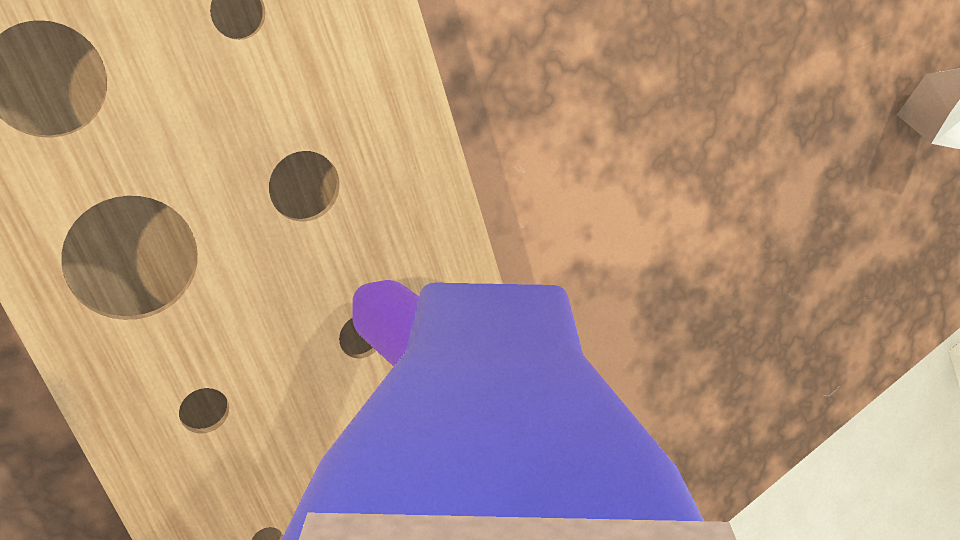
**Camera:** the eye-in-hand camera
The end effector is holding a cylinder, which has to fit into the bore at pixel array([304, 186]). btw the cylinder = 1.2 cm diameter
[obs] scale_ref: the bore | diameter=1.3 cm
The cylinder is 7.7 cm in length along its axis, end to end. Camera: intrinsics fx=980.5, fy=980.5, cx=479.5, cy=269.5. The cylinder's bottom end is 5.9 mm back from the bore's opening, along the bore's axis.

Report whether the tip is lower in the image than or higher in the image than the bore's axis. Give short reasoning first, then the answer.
Tip at (368, 299), bore at (304, 186)
Gap along the axis ≈ 5.9 mm
Pushed straight in, it lands at (358, 289)
Its miss has a component of 109.3 px down in the image
Scale that way ≈ 5.17 px/mm
Offset = 109.3 / 5.17 = 21.1 mm
Answer: lower
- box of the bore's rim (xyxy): [268, 150, 339, 221]
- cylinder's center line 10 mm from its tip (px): (390, 317)
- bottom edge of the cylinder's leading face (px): (369, 315)
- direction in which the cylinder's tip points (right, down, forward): [-0.47, -0.29, 0.83]
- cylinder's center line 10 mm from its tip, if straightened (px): (386, 317)
